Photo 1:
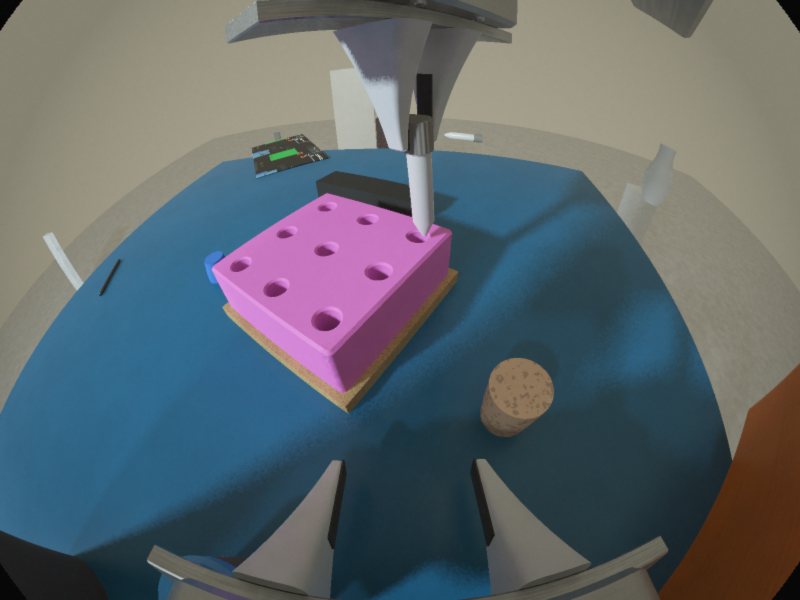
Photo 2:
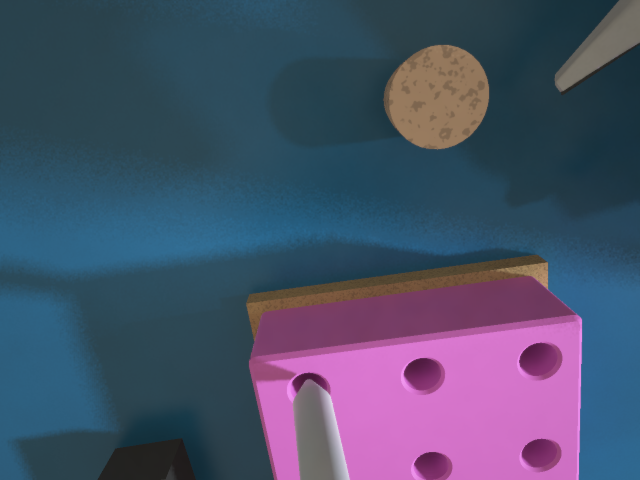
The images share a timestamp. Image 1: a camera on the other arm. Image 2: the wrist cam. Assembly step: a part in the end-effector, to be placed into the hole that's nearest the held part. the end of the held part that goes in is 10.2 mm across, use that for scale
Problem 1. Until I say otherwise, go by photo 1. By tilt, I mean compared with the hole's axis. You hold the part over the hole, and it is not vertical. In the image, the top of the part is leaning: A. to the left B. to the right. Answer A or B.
A
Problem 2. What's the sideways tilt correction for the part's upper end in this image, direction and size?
Right, 4.1°
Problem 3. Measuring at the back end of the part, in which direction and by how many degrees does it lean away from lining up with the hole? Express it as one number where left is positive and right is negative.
+4.1°
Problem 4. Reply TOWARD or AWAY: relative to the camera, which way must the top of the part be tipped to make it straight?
AWAY
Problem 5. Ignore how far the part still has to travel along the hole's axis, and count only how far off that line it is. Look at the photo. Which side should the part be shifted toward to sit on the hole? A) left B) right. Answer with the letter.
A
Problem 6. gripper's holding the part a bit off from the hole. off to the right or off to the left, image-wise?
to the right
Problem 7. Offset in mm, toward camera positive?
2.8 mm
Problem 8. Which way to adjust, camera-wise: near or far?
Far.
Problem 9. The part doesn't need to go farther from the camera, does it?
Yes, it does.
